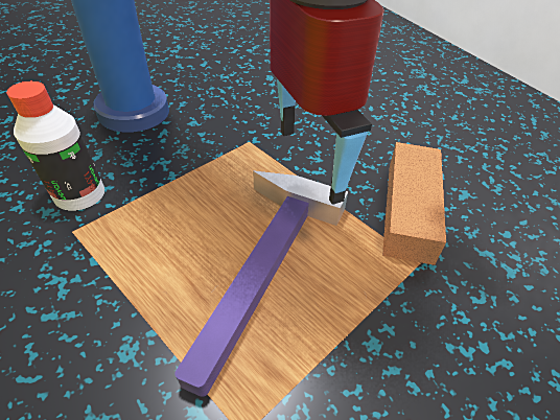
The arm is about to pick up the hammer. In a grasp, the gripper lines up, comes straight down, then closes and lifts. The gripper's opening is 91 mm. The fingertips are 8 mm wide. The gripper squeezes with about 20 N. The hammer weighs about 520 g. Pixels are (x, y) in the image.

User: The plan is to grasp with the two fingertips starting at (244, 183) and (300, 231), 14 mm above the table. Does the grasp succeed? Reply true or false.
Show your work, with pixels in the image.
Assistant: Way in: clear.
The fingers overlap it by 6 mm from their tips.
Width at the pads: 24 mm
Once gripped, the pads press on it head-on.
Weight: about 520 g
Center of mass: (300, 205), 27 mm horizontally from the middle of where it's gripped
The pads can hold that.
Answer: true
